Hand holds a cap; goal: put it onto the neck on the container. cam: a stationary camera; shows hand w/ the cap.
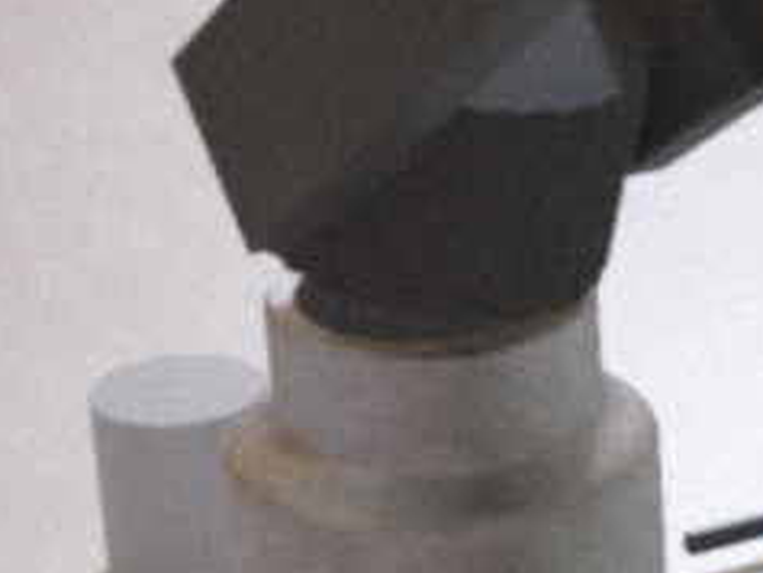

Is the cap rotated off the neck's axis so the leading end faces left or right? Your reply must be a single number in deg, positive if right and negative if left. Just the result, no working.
-13

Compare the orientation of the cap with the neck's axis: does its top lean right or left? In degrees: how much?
13° right

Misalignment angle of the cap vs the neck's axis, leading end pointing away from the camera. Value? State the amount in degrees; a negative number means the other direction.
7

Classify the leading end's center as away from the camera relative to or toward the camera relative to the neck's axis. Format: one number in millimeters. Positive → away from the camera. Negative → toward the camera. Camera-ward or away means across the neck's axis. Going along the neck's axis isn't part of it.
0.2

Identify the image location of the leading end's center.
(425, 227)

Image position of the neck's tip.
(431, 287)

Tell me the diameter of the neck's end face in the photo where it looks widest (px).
323

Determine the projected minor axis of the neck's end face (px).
123

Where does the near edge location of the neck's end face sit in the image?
(436, 350)

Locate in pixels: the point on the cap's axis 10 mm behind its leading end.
(439, 149)

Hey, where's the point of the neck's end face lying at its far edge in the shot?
(426, 227)

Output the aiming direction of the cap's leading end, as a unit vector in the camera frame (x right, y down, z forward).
[-0.24, 0.84, 0.49]

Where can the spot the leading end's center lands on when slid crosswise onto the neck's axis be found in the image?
(426, 227)

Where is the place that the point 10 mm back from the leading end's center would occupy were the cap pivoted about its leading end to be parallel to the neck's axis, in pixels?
(418, 144)

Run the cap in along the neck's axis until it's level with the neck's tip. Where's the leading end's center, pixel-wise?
(429, 286)

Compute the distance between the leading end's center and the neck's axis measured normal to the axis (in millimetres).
0.3
